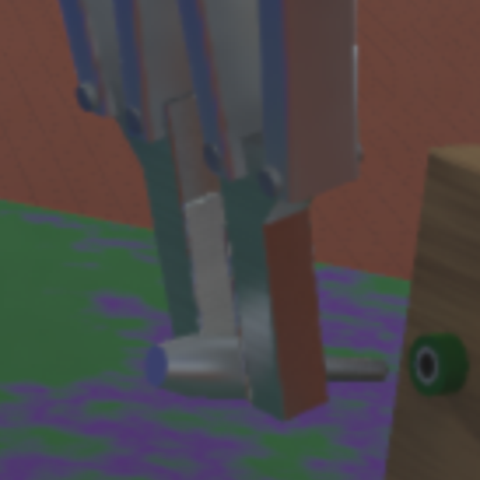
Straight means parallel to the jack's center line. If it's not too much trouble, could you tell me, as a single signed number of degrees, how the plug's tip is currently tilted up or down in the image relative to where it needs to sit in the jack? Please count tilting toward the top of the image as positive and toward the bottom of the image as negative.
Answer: -5°
